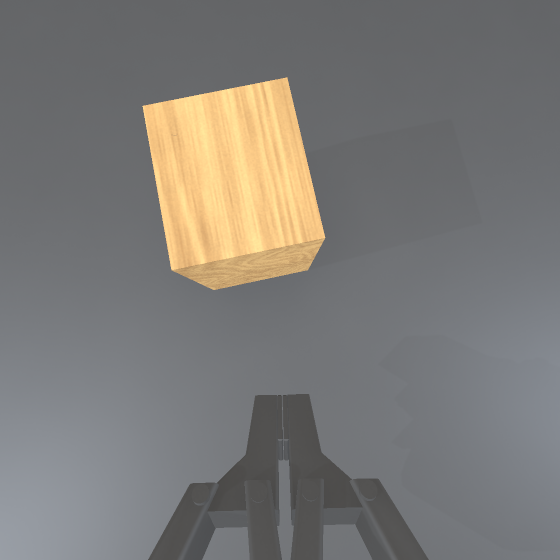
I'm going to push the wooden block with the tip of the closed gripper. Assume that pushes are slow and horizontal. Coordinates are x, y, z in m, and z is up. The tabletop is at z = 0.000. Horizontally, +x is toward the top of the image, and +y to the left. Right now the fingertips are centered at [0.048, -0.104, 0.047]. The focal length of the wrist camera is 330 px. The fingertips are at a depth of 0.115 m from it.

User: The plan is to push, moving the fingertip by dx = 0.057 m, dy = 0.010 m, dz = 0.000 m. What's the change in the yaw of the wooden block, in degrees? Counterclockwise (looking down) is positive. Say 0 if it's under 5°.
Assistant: 0
